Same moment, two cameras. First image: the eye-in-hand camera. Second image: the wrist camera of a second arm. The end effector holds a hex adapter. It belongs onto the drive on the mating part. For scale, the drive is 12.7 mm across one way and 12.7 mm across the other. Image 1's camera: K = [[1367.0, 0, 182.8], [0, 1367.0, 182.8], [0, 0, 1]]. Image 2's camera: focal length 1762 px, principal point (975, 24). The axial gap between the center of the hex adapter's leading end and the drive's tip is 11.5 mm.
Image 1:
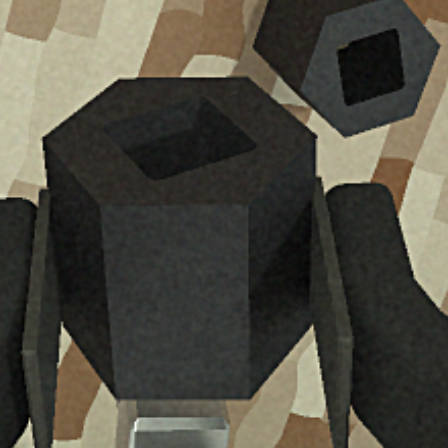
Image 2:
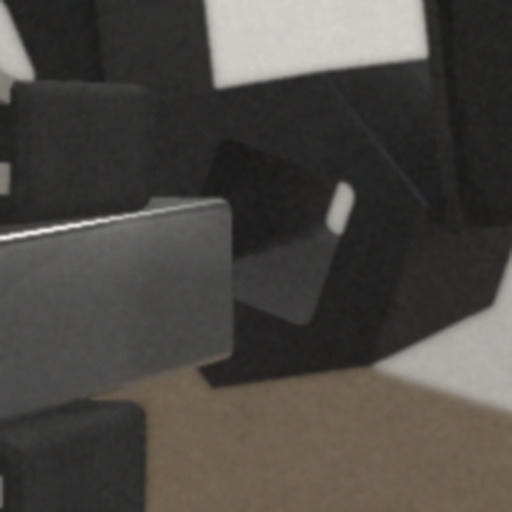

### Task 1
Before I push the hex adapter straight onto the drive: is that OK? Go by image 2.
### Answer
Not yet. Swing the hex adapter's rear end 2.6° down in the image and 7.1° closer to the camera, pivoting on its leading end. Roll it 21.2° clockwise, as seen from its rear end. Move the hex adapter 2.0 mm down in the image and 0.5 mm farther from the camera. Then guide it straight on.
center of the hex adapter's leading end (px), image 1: (187, 327)
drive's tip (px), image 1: (175, 389)
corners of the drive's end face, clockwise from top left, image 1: (130, 361), (211, 361), (223, 417), (137, 418)
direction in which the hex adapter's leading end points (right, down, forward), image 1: [0.03, 0.83, 0.56]
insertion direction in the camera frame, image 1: [-0.09, 0.84, 0.53]
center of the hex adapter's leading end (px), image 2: (264, 231)
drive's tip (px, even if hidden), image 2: (172, 274)
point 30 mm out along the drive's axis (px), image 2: (385, 227)
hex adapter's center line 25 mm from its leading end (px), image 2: (393, 194)
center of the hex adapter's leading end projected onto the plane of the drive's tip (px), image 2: (173, 249)
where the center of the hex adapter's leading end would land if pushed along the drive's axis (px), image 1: (178, 399)
